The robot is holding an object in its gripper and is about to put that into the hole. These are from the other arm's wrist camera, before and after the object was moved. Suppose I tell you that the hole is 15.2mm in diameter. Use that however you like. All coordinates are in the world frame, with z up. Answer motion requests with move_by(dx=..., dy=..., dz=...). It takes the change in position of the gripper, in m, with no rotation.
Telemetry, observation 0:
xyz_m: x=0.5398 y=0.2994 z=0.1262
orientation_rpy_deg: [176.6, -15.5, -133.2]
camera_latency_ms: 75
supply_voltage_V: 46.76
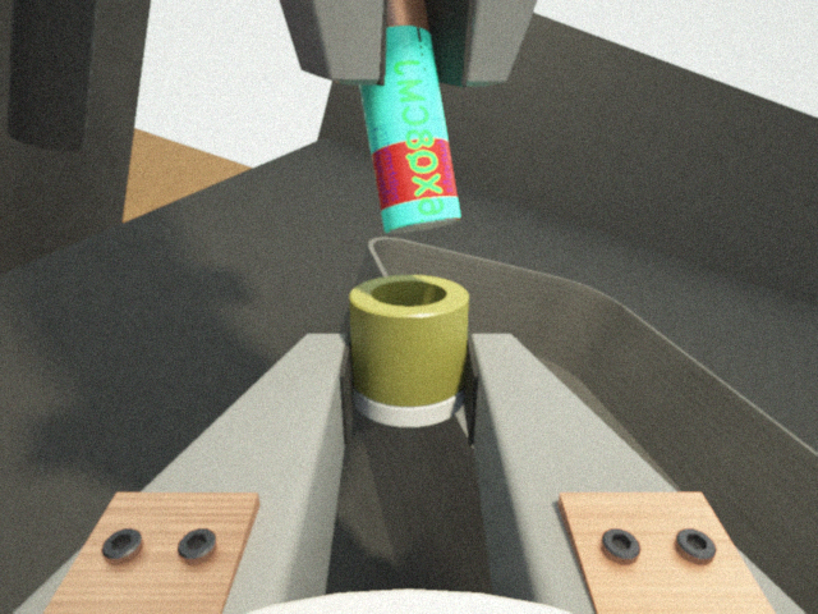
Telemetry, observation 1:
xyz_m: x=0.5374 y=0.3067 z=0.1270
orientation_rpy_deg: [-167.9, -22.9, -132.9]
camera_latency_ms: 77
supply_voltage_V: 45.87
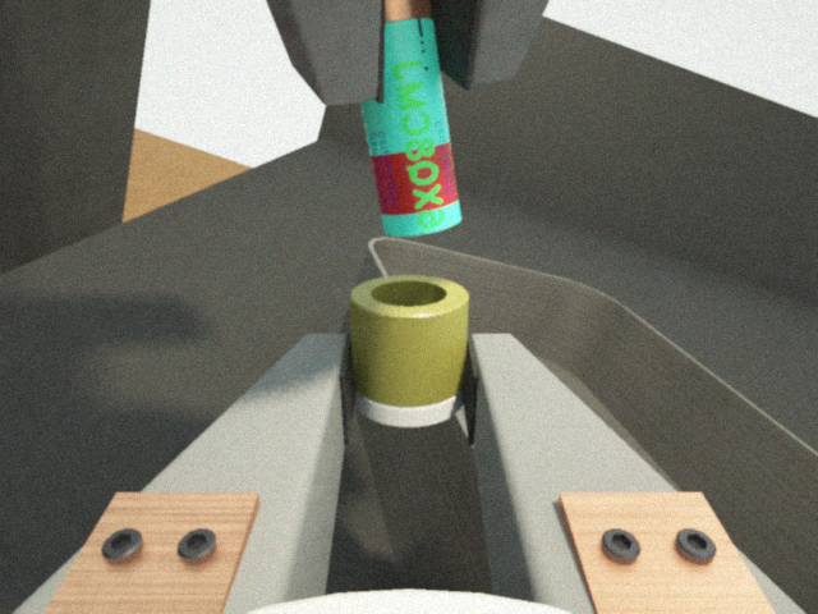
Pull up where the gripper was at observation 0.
x=0.5398 y=0.2994 z=0.1262
